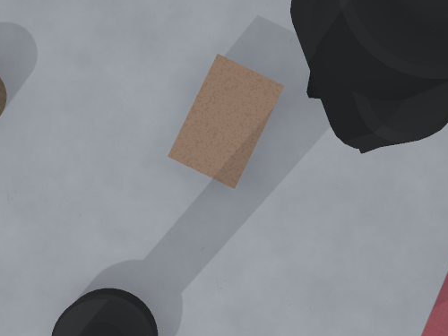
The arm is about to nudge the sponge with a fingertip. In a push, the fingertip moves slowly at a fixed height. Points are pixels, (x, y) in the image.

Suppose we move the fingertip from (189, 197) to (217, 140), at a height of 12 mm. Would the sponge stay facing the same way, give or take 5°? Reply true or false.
true
